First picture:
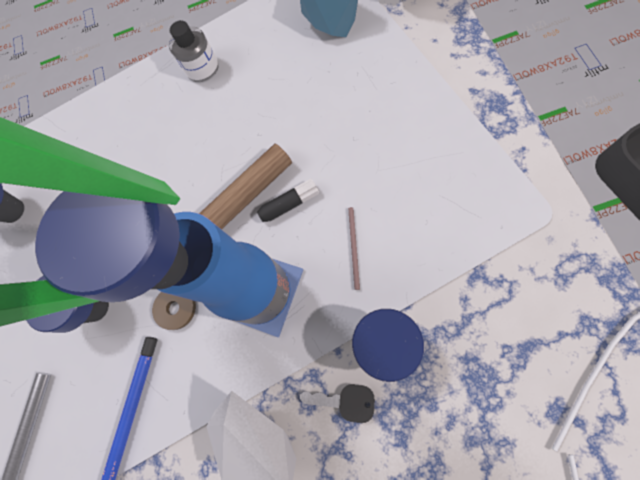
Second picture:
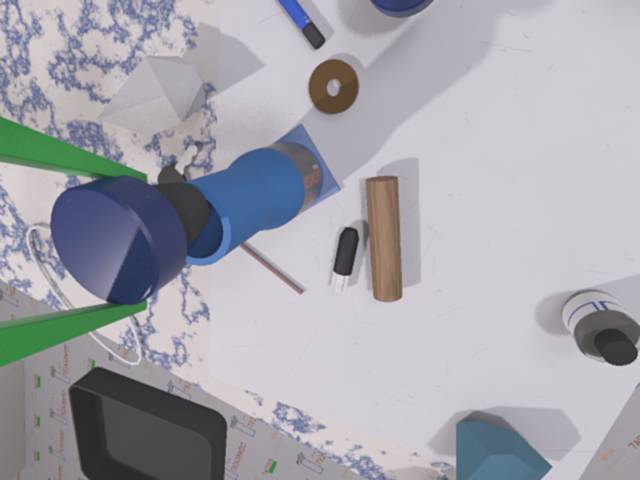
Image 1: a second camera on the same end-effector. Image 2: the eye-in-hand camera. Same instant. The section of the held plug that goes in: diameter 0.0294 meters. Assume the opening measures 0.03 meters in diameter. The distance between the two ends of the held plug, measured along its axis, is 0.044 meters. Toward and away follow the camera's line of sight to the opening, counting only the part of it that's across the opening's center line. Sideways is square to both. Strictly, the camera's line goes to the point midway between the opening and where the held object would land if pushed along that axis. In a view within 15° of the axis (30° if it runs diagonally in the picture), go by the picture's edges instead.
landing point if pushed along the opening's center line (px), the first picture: (165, 264)
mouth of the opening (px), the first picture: (179, 251)
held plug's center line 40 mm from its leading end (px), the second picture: (110, 245)
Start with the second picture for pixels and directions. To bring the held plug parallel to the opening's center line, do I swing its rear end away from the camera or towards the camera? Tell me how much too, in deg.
towards, 1°
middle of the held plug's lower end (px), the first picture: (162, 263)
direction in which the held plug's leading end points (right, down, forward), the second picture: [0.30, -0.38, 0.88]
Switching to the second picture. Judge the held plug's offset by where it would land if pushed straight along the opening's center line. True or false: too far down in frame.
False
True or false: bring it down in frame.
True
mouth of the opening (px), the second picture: (192, 226)
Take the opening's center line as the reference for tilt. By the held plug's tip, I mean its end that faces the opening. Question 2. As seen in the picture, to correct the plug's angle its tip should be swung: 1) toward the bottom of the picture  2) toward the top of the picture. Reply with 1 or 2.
1
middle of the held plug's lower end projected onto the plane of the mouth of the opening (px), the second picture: (188, 207)
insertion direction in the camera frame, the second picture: [0.29, -0.33, 0.90]
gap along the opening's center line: 2 mm
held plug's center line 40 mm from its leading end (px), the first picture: (102, 233)
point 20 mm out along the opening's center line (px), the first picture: (154, 238)
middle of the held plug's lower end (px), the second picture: (186, 208)
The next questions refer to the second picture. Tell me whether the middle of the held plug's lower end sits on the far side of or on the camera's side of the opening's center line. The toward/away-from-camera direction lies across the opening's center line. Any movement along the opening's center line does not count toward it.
camera's side
